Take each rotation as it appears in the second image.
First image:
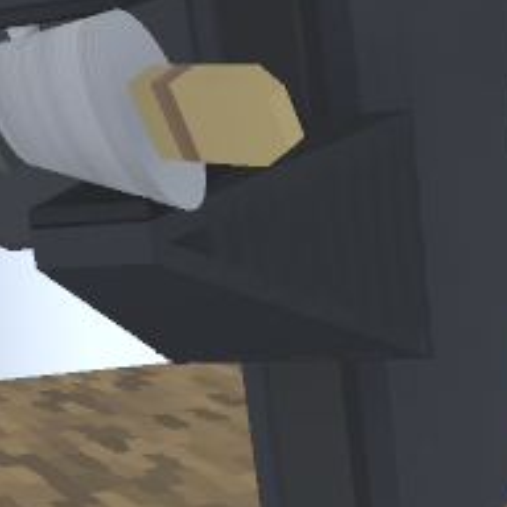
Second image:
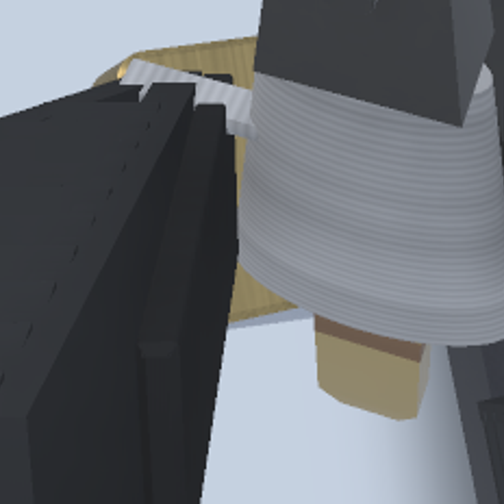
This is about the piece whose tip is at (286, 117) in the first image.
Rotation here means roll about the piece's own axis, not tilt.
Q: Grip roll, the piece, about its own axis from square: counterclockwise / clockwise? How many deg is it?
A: 18° clockwise
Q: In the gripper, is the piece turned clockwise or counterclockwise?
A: Clockwise
